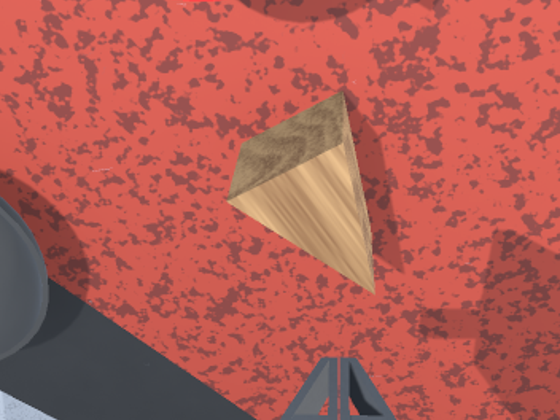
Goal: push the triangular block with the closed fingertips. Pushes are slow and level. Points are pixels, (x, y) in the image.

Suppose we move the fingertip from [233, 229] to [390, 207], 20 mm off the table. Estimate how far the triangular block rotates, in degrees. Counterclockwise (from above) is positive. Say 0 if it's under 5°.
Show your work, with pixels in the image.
In the image, it goes mostly right.
The center of mass is at [317, 184].
The push's line passes below the center of mass.
Pushing right, below the center of mass, turns it counterclockwise.
Answer: 40
